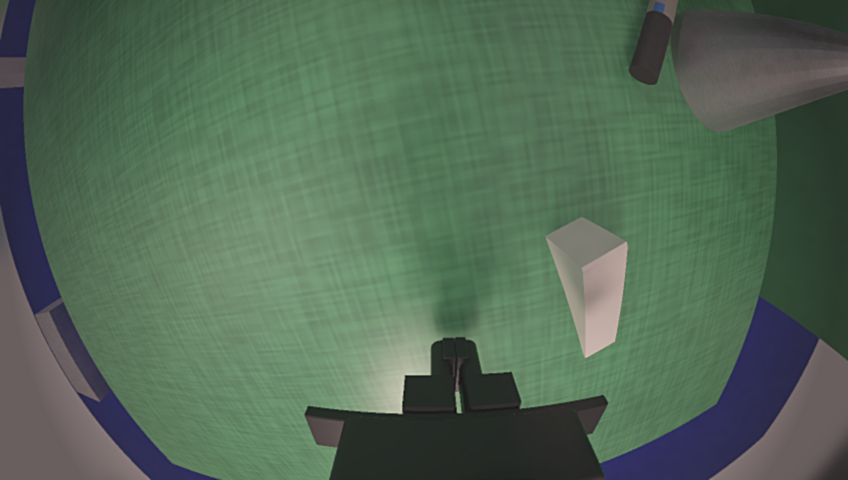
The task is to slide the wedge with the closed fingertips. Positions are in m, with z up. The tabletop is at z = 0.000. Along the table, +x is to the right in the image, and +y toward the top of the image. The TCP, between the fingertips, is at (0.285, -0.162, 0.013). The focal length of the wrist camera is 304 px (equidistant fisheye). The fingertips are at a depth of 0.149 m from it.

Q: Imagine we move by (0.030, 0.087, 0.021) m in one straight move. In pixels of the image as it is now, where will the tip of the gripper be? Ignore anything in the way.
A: (549, 190)

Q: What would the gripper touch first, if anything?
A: Nothing

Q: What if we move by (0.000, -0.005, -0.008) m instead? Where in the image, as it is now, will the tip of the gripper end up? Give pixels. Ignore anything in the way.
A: (451, 352)

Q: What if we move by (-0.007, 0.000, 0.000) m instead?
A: (439, 354)

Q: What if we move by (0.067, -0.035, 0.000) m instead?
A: (557, 391)

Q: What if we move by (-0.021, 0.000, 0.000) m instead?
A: (412, 354)
